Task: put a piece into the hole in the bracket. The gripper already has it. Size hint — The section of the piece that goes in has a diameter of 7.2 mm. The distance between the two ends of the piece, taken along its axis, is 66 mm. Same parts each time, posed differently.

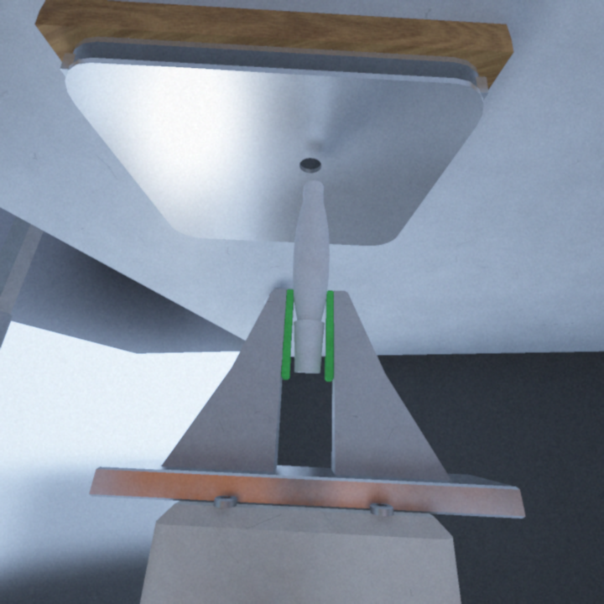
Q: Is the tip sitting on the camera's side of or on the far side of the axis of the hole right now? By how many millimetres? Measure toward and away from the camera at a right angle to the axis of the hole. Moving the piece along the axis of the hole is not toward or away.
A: Far side, 0.1 mm
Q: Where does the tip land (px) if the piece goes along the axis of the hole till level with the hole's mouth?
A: (314, 166)
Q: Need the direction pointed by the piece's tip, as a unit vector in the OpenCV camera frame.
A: [0.04, -0.97, 0.25]

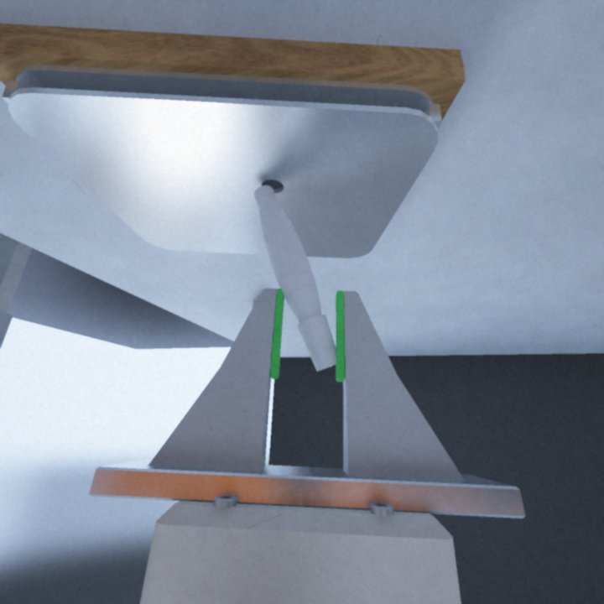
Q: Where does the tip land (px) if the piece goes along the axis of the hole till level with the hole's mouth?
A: (263, 186)
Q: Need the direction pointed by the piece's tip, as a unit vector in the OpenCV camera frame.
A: [-0.34, -0.91, 0.24]

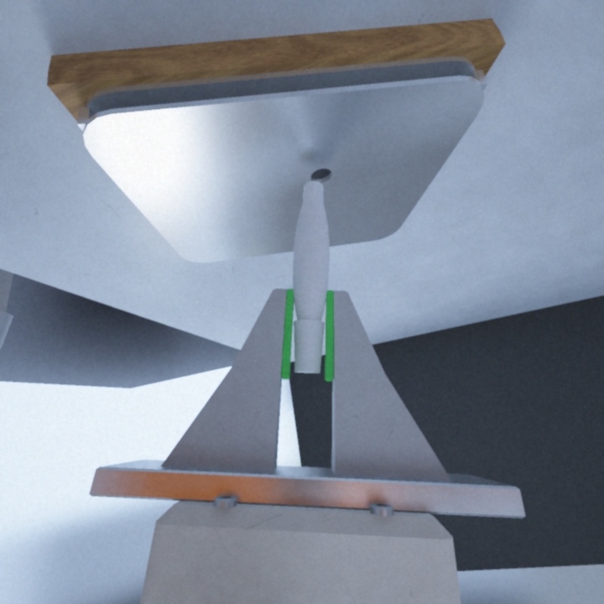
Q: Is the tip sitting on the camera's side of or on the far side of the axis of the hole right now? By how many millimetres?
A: Camera's side, 4.1 mm
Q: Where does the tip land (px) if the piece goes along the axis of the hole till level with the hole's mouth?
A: (310, 171)
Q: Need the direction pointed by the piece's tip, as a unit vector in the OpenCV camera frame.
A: [0.04, -0.96, 0.26]
